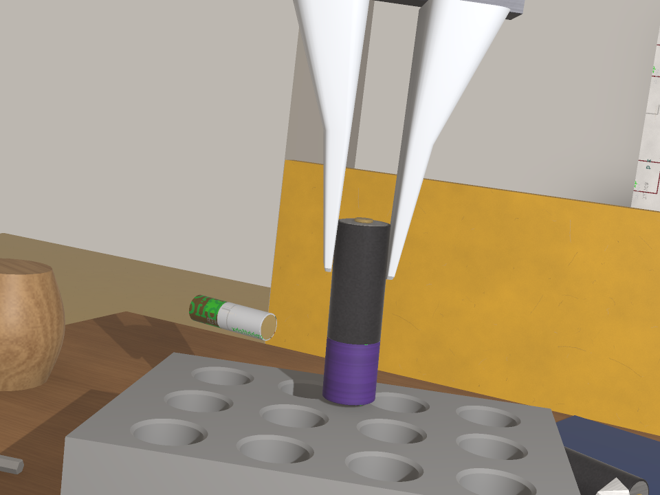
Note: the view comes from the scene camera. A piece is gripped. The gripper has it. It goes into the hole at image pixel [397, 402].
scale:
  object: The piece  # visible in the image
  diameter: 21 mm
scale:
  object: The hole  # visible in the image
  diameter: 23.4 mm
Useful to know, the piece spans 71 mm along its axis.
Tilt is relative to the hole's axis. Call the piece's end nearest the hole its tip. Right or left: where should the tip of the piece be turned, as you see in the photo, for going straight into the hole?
left
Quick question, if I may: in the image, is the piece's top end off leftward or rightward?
It is off 2.0° leftward.
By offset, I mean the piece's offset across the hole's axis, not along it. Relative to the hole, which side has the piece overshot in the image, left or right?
Left
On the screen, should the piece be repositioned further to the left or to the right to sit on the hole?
It should be repositioned further to the right.
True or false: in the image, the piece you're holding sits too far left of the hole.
True
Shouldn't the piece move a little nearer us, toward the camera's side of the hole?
No
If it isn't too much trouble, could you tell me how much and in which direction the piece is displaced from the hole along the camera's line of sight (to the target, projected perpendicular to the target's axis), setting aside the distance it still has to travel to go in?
10 mm toward the camera
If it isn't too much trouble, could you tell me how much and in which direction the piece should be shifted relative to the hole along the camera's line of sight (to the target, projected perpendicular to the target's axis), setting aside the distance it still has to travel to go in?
10 mm away from the camera
